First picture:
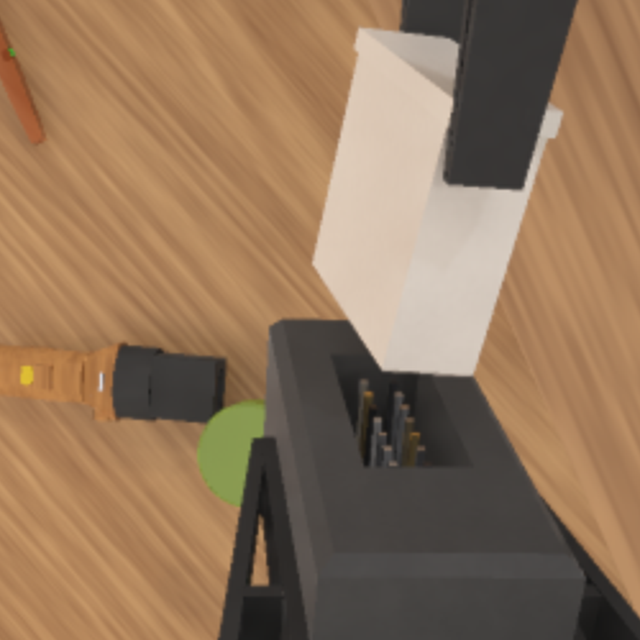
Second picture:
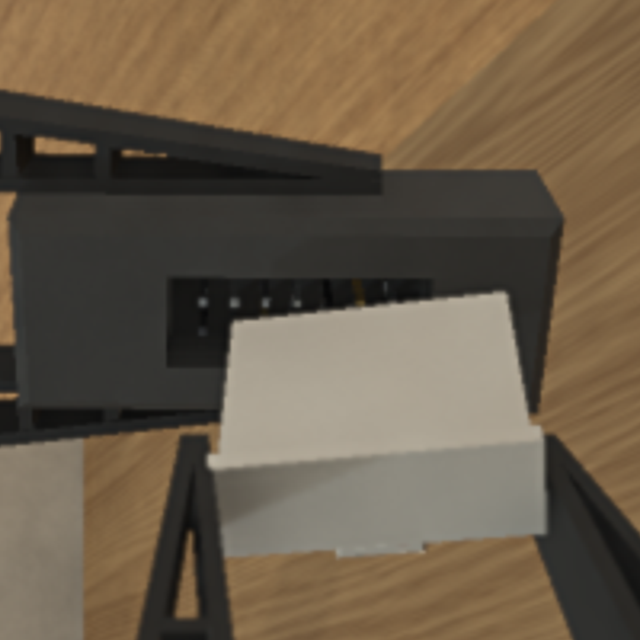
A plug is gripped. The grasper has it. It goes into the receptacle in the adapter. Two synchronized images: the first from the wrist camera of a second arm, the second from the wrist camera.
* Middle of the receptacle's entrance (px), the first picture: (395, 405)
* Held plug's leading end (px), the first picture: (385, 317)
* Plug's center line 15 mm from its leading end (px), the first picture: (426, 162)
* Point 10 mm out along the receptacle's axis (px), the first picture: (406, 303)
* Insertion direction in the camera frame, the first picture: [0.00, 0.87, 0.50]
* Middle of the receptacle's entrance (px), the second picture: (297, 324)
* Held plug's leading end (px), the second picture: (371, 346)
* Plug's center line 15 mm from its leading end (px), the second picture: (374, 441)
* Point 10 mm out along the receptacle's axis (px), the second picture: (301, 367)
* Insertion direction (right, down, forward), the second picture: [0.08, -0.50, 0.86]
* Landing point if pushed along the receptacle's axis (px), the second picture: (366, 320)
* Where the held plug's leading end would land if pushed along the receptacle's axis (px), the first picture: (379, 377)
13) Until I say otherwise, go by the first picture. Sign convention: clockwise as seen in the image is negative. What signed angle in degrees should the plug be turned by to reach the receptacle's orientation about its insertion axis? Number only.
-9.2
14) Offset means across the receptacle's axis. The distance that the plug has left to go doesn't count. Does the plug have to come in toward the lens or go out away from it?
in
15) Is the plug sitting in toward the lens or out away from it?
out
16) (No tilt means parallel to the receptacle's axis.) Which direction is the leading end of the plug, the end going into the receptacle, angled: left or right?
left
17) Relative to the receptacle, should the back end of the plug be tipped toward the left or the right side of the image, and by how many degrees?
Toward the left side, 8.4 degrees
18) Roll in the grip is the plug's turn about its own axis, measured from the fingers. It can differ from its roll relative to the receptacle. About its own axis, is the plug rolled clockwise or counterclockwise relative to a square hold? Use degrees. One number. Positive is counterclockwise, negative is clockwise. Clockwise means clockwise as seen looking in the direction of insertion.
11.5
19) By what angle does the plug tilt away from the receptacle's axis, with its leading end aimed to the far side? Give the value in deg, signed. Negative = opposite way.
1.2
